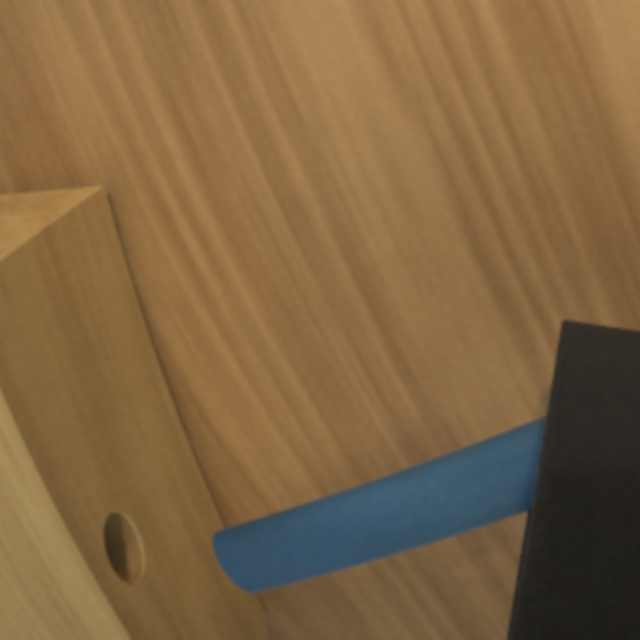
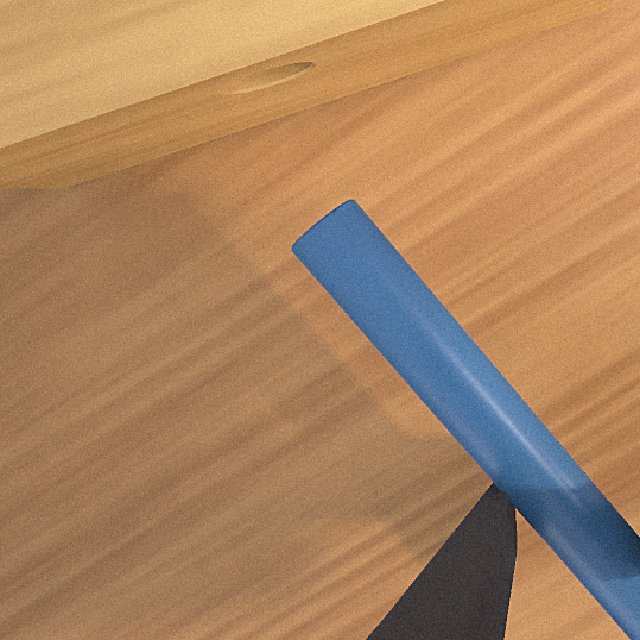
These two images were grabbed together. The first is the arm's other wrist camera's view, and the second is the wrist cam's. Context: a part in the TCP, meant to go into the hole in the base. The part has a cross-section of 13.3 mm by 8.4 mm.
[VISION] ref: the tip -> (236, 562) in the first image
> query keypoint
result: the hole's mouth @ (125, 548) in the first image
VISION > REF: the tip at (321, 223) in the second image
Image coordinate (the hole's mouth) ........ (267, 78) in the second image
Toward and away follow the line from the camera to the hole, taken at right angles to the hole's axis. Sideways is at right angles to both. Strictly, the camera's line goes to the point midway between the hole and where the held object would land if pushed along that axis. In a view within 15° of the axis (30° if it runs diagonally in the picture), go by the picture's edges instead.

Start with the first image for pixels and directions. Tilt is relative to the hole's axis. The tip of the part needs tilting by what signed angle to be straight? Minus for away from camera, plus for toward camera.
+14.8°
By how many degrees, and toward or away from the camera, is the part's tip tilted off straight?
14.8 degrees, away from the camera.
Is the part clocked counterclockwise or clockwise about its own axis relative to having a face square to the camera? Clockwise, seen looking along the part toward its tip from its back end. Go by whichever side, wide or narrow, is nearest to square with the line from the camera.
counterclockwise
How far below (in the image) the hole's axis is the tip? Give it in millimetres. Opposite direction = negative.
0.5
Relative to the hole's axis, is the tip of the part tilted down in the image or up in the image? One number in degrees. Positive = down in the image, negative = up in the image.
14.9
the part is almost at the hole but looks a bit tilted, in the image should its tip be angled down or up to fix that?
its tip should be angled up.
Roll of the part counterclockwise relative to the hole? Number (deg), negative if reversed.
-1.5
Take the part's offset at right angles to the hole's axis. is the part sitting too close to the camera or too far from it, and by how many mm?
too close to the camera, 0.7 mm
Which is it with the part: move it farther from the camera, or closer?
Move it farther from the camera, 0.7 mm.
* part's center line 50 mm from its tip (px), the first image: (489, 482)
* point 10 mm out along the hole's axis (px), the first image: (170, 553)
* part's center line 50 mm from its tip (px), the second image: (518, 453)
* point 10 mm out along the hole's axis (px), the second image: (291, 140)
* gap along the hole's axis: 23.8 mm
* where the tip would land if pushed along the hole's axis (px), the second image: (266, 77)
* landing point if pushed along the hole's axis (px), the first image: (122, 550)
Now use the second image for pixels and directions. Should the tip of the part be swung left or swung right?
It should be swung right.
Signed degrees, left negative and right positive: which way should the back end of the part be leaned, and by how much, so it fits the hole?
-20.2°
